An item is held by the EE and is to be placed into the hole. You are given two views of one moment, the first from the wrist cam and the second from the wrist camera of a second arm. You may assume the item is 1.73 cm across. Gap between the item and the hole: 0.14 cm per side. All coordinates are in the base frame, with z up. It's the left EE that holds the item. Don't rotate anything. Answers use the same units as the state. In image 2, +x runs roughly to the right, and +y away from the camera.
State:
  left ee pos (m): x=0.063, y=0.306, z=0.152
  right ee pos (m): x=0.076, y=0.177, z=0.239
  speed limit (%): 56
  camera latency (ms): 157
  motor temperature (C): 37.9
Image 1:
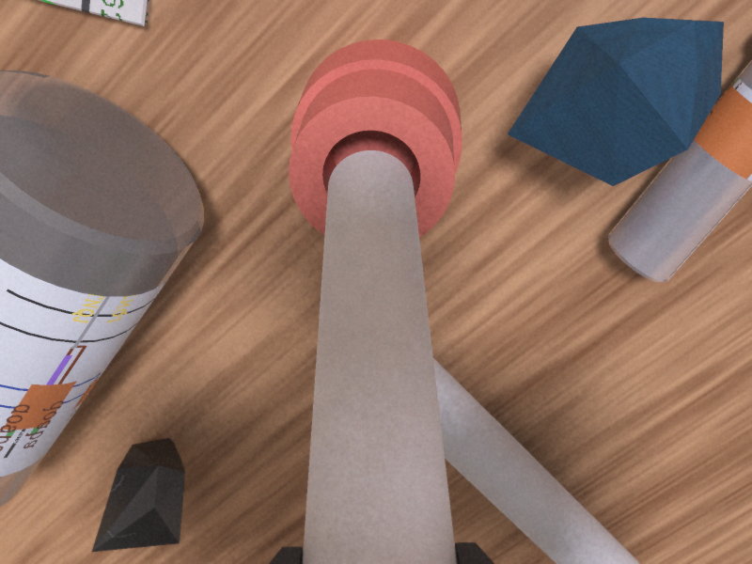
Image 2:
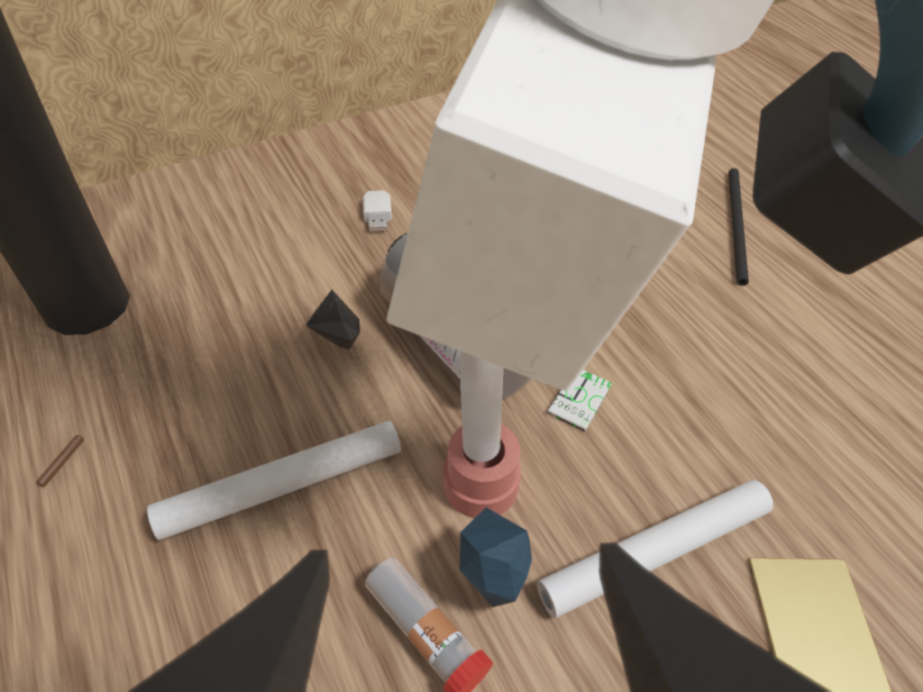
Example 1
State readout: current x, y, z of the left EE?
x=0.063, y=0.306, z=0.152
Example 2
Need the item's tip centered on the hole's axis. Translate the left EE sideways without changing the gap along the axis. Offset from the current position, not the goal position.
x=0.001, y=0.000, z=0.000
